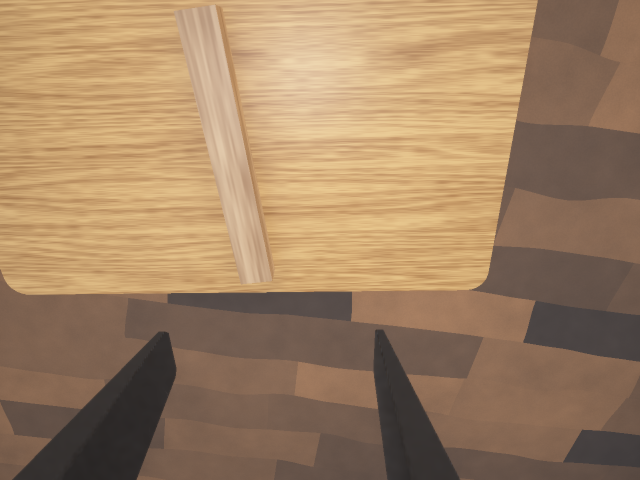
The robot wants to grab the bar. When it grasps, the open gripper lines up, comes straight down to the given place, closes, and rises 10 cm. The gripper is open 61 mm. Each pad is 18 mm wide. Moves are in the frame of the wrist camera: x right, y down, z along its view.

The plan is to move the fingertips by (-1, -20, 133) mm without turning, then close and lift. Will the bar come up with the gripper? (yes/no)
no
